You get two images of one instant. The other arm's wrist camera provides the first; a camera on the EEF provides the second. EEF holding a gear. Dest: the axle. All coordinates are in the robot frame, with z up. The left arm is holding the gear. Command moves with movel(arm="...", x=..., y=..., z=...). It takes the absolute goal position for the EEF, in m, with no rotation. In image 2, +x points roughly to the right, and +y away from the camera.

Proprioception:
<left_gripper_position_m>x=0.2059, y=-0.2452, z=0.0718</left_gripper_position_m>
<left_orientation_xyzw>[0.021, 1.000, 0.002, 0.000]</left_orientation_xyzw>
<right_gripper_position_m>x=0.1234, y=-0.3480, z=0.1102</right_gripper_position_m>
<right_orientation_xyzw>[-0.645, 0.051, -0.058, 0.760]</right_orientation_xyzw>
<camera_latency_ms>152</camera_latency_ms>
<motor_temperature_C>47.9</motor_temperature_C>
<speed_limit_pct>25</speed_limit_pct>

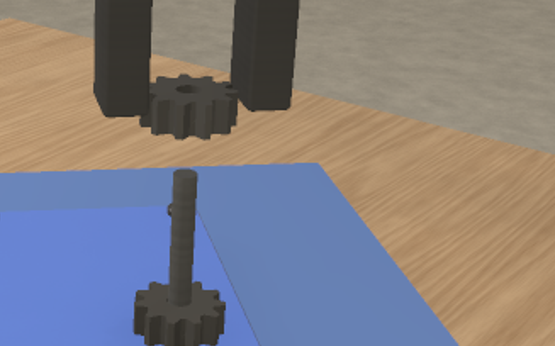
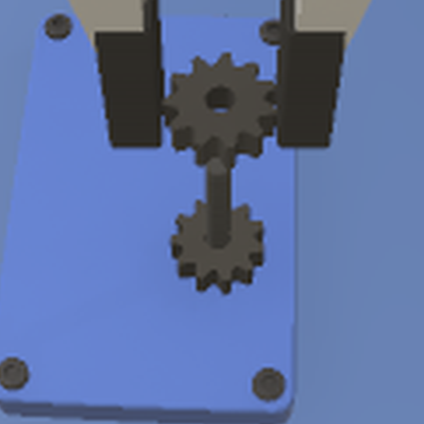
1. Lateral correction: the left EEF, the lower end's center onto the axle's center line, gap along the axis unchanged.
movel(arm="left", x=0.2053, y=-0.2474, z=0.0718)
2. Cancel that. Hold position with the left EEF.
movel(arm="left", x=0.2059, y=-0.2452, z=0.0718)
